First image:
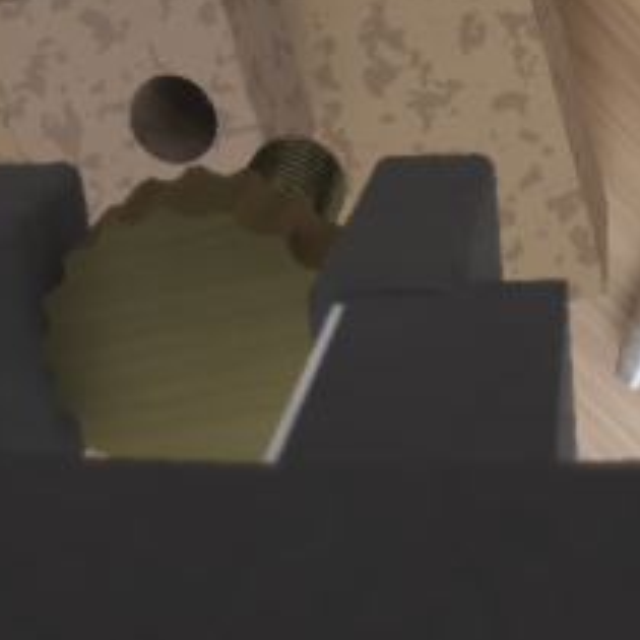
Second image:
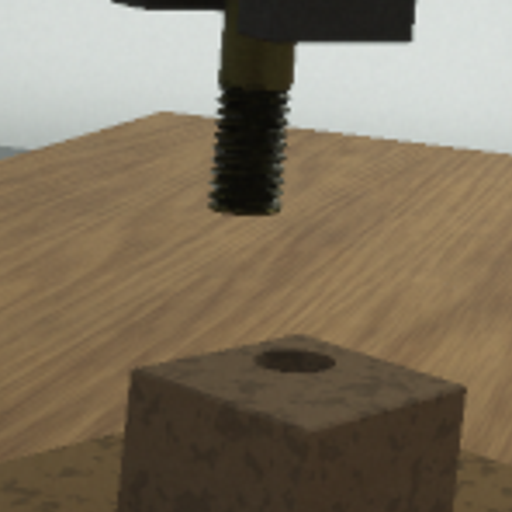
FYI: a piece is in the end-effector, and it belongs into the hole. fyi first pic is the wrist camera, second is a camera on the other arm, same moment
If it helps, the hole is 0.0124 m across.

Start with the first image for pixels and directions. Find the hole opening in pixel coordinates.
(172,120)
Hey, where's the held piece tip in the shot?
(297,182)
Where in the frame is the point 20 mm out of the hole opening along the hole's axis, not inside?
(121,171)
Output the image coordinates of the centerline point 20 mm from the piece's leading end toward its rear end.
(261,250)
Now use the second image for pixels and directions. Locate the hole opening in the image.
(294,361)
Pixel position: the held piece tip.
(244,210)
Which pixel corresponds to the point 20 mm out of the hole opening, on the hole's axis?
(308,232)
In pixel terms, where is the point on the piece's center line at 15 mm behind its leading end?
(252,117)
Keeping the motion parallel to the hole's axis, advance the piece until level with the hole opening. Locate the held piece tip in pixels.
(232,324)
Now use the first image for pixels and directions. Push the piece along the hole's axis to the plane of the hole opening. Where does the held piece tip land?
(330,131)
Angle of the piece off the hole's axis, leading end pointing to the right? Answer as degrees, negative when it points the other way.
-2
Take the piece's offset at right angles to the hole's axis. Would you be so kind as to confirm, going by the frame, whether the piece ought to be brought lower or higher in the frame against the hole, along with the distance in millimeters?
Higher, 1 mm
